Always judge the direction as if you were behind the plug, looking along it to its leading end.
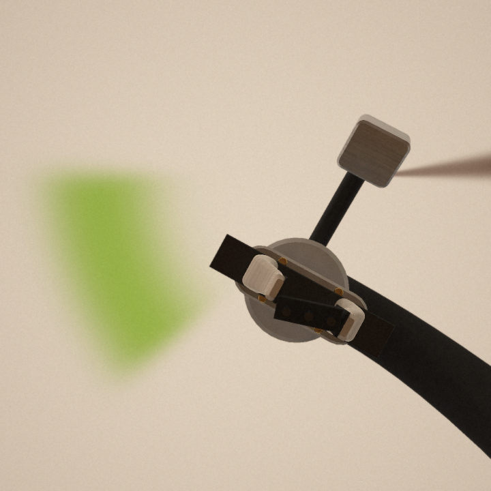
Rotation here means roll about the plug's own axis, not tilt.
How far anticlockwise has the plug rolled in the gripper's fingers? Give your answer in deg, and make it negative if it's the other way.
-17

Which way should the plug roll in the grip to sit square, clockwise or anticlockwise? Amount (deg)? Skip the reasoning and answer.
Anticlockwise, 17 degrees
